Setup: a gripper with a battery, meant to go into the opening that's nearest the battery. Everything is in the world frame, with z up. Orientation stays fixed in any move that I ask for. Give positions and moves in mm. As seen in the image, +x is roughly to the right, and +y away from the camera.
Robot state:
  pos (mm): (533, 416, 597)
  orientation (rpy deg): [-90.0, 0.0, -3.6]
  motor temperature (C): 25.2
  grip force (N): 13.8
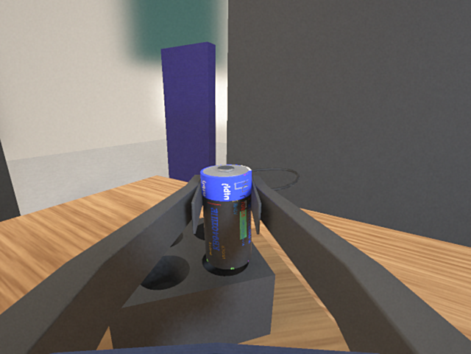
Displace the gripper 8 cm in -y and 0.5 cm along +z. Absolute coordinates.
(533, 336, 602)

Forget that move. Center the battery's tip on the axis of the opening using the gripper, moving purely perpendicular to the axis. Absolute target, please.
(531, 415, 597)
